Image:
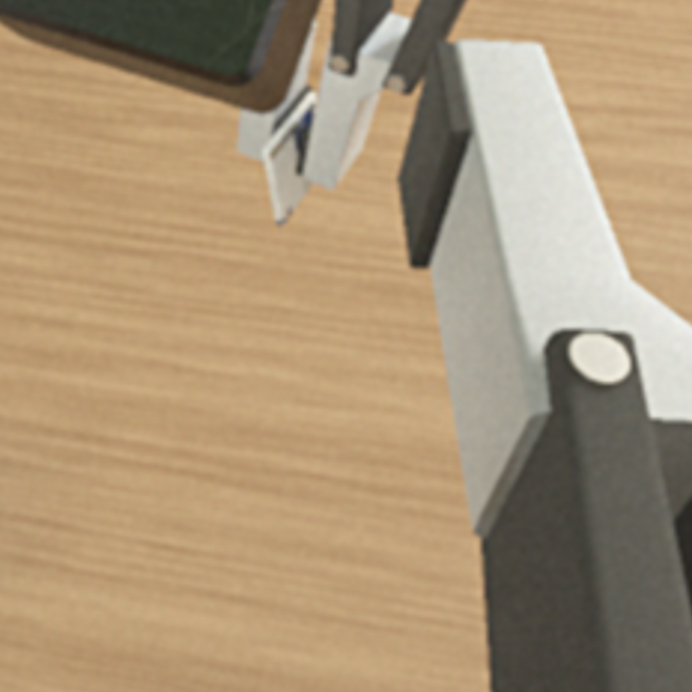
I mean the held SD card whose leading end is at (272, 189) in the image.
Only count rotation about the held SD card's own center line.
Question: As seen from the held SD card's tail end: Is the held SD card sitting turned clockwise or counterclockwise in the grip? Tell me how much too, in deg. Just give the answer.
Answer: clockwise, 19°
